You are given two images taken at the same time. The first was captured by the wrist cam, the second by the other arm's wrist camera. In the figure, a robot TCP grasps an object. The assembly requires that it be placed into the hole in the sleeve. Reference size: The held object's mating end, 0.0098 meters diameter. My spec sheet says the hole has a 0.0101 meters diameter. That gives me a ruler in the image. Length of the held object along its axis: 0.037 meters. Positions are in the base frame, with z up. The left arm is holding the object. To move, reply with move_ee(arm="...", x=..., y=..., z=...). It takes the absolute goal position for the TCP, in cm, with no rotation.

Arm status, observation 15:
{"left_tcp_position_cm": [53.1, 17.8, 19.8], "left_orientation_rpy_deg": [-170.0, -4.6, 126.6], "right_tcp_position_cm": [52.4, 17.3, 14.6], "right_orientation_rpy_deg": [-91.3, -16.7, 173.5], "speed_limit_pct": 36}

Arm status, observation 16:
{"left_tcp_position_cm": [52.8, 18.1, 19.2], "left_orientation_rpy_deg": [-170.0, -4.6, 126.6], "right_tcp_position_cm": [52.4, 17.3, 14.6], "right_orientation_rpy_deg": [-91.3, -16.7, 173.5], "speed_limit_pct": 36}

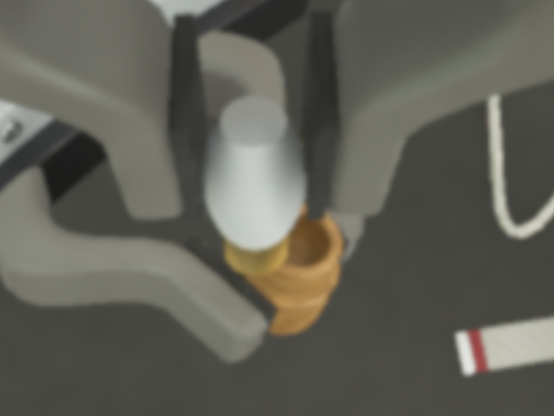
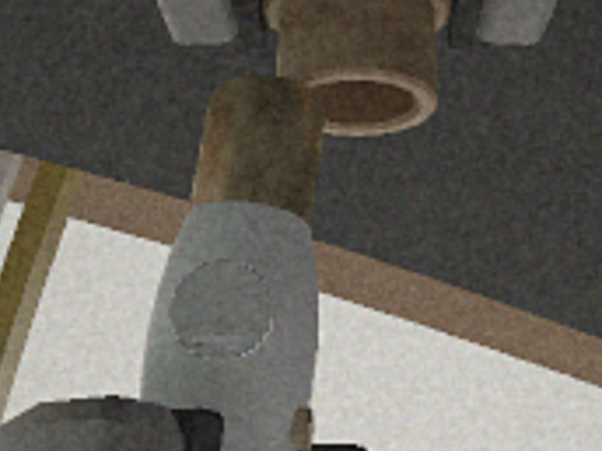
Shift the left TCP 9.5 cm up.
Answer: move_ee(arm="left", x=52.8, y=18.1, z=28.7)
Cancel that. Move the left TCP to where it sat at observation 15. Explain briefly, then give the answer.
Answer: Now at [52.8, 18.1, 19.2]
Move by [0.3, -0.3, 0.6]
x: 52.8 + 0.3 = 53.1
y: 18.1 - 0.3 = 17.8
z: 19.2 + 0.6 = 19.8
Answer: move_ee(arm="left", x=53.1, y=17.8, z=19.8)
